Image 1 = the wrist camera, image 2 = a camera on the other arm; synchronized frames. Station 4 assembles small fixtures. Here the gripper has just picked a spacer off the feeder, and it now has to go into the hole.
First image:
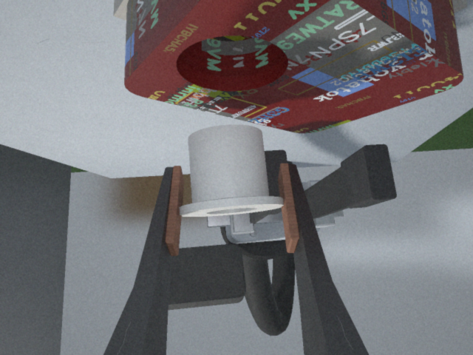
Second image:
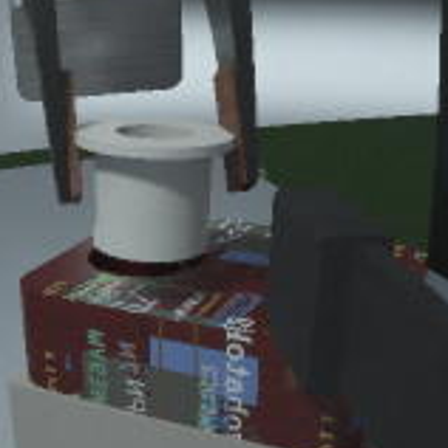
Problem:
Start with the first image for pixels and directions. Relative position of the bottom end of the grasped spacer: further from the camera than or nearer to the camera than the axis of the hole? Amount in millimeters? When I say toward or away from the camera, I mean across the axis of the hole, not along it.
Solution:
21.8 mm further

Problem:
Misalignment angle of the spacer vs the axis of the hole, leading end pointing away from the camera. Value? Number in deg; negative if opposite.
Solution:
0

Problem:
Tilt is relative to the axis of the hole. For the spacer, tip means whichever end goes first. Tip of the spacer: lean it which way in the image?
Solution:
Right

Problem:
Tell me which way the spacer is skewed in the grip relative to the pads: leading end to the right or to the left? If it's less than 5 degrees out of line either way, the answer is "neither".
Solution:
neither
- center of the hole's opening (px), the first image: (232, 67)
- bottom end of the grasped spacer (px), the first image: (225, 137)
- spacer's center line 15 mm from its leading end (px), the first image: (229, 186)
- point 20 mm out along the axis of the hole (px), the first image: (234, 148)
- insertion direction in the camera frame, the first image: [-0.03, -0.98, 0.17]
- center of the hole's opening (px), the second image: (146, 255)
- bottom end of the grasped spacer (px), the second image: (150, 242)
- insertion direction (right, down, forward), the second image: [0.06, 0.93, 0.35]
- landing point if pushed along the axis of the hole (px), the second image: (151, 292)
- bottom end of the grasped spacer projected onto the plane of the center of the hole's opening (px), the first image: (224, 103)

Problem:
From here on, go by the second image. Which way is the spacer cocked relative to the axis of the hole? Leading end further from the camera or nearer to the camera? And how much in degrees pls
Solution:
1 degree nearer
